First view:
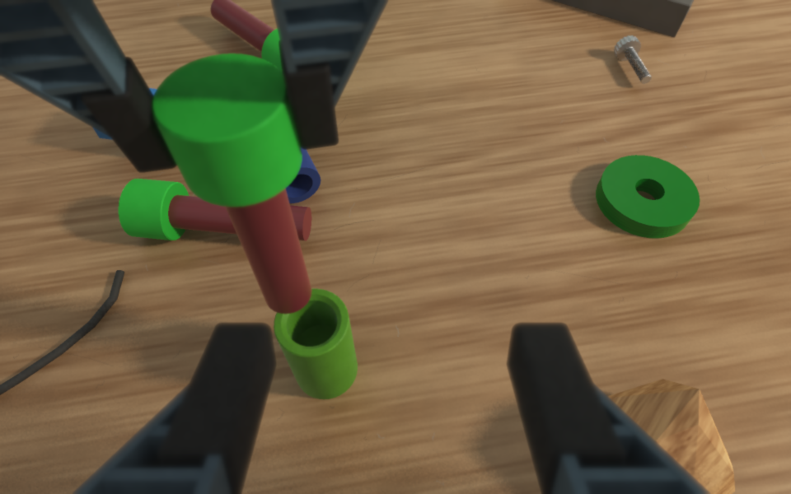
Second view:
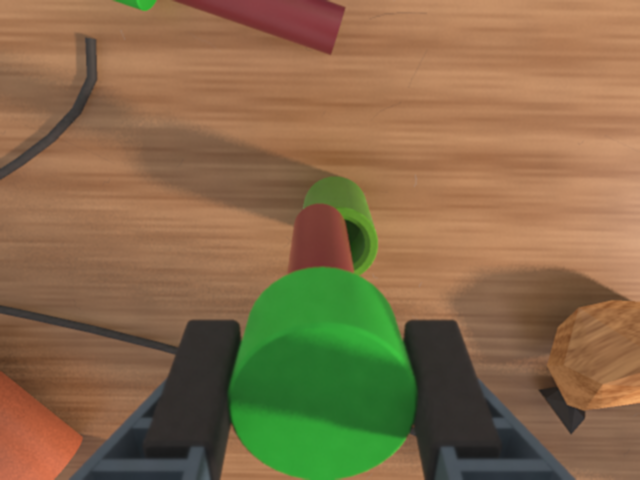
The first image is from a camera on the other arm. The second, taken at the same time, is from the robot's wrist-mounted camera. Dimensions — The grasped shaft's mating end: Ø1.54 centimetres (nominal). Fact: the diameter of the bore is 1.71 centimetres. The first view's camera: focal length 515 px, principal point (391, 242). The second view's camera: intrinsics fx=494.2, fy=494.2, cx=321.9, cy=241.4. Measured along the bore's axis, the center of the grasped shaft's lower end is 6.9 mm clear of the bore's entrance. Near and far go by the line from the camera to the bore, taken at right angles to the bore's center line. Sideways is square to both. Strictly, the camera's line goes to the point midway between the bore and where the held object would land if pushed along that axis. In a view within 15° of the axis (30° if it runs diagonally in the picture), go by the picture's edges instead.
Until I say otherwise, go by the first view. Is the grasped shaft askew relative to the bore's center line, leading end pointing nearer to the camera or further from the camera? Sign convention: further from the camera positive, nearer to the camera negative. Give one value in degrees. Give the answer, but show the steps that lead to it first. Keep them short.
If it were straight, the grasped shaft would be seen about 31° from end-on
It's seen about 31° from end-on
Its tail end leans 31 - 31 = 0°
Answer: 0
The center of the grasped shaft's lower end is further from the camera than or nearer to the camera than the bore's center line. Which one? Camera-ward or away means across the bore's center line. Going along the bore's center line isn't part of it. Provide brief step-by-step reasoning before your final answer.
The first view: leading end at (288, 293), bore at (311, 320)
The second view: leading end at (319, 228), bore at (338, 245)
Let g be the gap along the axis, d the offset away from the first view's camera, and s the offset to the right in the first view
s ≈ -4.1 mm
In the first view it looks 11.1 mm out along the axis: 0.46 g + 0.89 d + 0.02 s = 11.1
In the second view it looks -5.5 mm out along the axis: 0.35 g - 0.93 d - 0.1 s = -5.5
Solving: g = 7.0 mm, d = 9.0 mm
Answer: further
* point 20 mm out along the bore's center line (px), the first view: (301, 291)
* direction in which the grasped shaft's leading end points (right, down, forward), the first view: [0.00, 0.57, 0.82]
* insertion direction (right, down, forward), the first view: [0.01, 0.57, 0.82]
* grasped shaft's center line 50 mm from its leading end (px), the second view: (321, 306)
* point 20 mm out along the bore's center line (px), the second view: (340, 271)
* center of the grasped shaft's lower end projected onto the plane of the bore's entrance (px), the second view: (319, 221)
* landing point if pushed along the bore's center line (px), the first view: (291, 302)
